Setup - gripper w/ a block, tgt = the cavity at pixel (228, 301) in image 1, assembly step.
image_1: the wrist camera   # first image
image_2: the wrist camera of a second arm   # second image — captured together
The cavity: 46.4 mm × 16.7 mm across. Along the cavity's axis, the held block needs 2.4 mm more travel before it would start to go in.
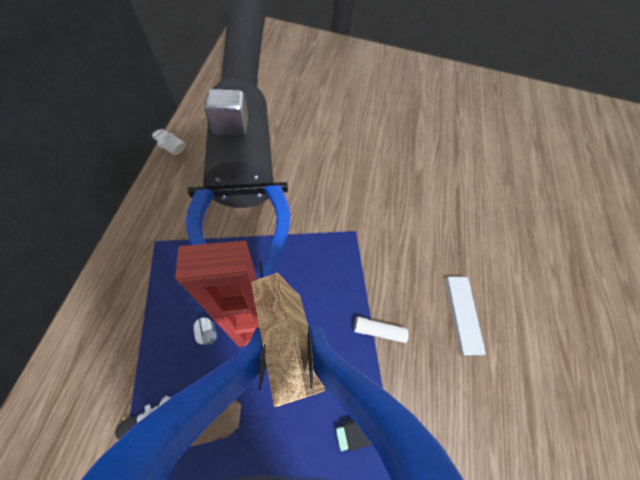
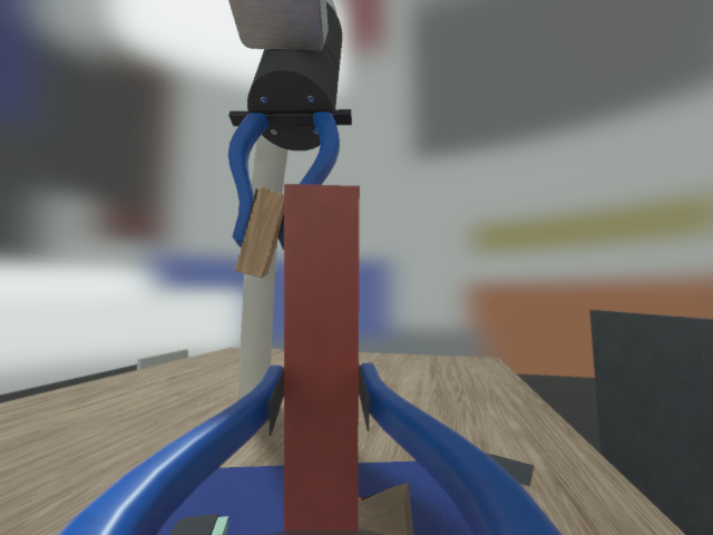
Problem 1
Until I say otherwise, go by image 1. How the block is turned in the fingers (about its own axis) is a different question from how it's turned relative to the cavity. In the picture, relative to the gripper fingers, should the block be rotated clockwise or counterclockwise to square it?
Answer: It should be rotated clockwise.

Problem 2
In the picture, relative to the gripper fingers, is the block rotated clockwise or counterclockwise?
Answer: It's rotated counterclockwise.

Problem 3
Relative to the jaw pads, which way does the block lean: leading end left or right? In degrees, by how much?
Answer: Left, 15°

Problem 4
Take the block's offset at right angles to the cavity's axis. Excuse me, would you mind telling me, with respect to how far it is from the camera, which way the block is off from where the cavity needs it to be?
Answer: Too near the camera

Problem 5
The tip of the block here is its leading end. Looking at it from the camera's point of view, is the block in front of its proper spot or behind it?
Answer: front

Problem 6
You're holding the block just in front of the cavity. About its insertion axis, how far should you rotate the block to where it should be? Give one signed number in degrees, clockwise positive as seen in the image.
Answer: +16°

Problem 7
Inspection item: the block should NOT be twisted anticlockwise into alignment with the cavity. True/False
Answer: True
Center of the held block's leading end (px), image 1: (278, 289)
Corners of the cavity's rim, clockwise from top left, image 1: (202, 288), (236, 285), (248, 311), (222, 314)
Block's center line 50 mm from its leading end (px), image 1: (301, 390)
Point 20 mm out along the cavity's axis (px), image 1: (228, 337)
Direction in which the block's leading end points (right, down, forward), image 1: [-0.28, -0.84, 0.46]
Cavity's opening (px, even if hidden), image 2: (321, 267)
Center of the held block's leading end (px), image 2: (260, 232)
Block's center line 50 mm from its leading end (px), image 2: (266, 239)
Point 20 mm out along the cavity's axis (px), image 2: (321, 266)
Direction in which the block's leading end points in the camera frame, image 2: [0.23, 0.02, -0.97]
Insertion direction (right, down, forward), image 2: [0.09, 0.02, -1.00]
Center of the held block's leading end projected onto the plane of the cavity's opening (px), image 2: (259, 231)
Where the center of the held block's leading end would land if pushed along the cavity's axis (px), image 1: (278, 285)

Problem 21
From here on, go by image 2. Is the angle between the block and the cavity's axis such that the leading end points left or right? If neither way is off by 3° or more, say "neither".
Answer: Right

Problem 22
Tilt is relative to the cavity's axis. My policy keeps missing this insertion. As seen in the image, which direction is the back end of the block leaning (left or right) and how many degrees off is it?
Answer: Left, 8 degrees

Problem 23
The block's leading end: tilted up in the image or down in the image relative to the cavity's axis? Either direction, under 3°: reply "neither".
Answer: neither
